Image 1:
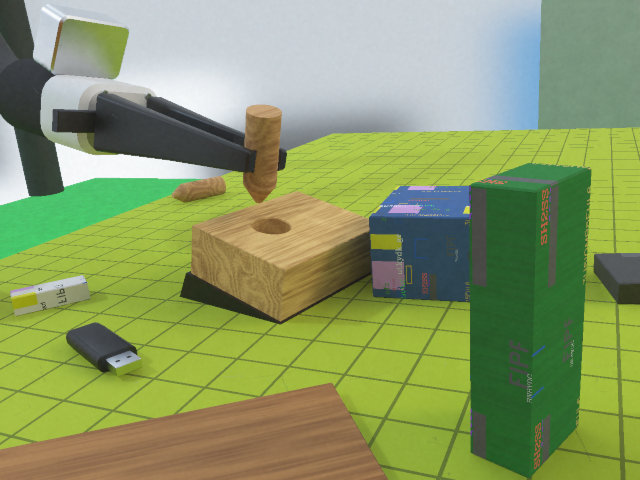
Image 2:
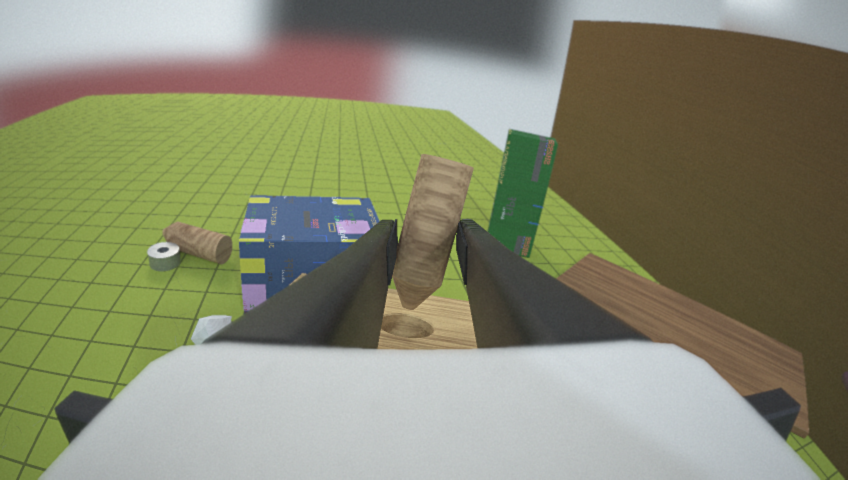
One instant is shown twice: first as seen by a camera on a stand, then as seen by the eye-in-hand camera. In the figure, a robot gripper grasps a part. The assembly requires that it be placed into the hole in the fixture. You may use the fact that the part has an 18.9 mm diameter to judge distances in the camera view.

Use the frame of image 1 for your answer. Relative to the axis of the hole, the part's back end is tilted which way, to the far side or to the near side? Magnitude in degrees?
near side, 7°

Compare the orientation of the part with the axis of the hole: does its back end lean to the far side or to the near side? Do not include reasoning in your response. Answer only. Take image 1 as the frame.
near side

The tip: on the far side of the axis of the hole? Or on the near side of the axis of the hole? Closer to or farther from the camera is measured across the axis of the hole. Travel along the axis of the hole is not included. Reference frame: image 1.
far side

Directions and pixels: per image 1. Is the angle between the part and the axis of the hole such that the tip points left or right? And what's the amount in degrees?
0°

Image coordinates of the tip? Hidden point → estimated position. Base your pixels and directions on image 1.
(258, 201)

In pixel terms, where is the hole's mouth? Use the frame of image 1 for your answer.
(271, 225)

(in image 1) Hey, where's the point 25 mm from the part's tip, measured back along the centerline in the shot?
(261, 161)

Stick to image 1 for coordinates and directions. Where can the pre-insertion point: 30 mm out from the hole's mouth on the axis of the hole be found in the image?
(275, 175)

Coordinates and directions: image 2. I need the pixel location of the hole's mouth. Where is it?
(405, 324)

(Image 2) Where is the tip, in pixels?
(408, 307)

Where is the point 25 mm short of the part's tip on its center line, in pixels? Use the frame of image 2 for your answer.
(426, 241)

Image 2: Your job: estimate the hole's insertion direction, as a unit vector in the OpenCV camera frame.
[-0.15, 0.97, 0.21]

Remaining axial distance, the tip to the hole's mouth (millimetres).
11.5 mm

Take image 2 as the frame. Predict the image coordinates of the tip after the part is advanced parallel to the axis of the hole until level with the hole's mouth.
(403, 335)

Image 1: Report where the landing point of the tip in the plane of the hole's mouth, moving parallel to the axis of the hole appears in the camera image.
(257, 219)
